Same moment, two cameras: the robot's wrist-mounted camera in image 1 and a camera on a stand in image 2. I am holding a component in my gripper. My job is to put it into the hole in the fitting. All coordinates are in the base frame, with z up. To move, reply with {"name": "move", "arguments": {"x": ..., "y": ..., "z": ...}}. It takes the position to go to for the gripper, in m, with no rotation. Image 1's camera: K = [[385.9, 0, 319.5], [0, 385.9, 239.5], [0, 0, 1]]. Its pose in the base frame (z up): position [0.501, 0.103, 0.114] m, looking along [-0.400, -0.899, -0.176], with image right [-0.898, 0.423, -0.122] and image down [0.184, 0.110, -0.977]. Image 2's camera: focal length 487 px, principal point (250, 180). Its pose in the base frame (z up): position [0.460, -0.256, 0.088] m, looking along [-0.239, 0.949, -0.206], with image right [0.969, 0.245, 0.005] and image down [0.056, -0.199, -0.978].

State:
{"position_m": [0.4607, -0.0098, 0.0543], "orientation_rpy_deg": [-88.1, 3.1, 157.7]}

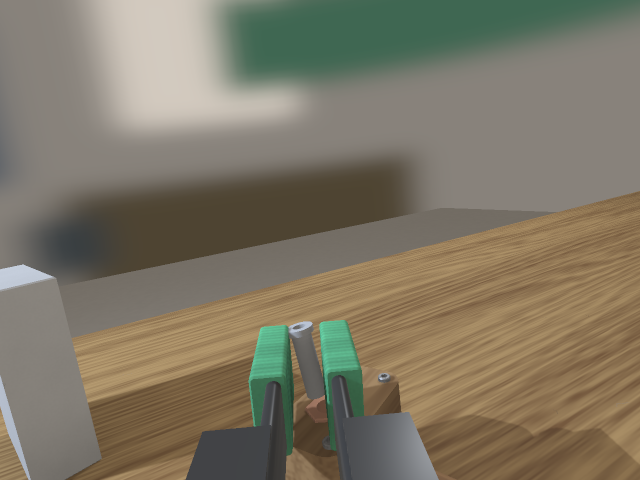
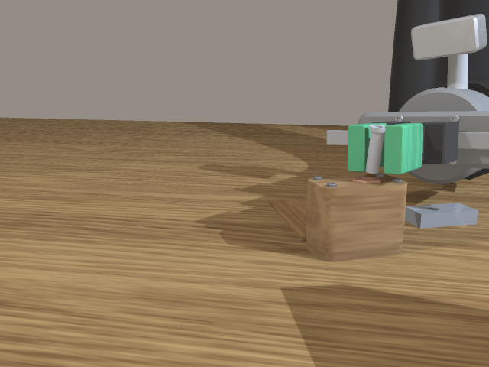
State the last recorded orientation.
[-88.1, 3.1, 157.7]
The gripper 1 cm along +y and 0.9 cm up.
{"name": "move", "arguments": {"x": 0.4607, "y": 0.0002, "z": 0.0633}}
